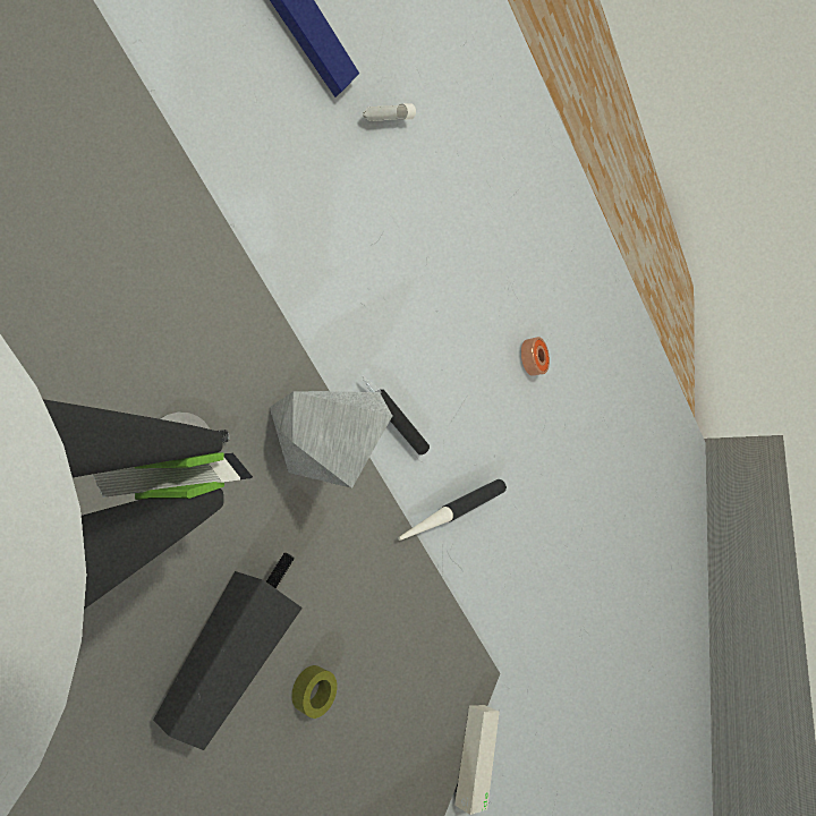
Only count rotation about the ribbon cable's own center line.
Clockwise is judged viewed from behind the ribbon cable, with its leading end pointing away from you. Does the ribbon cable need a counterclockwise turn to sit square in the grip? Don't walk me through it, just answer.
yes

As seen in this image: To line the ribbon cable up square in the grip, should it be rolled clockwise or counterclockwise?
counterclockwise

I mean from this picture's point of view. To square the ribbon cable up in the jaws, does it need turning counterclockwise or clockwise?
counterclockwise
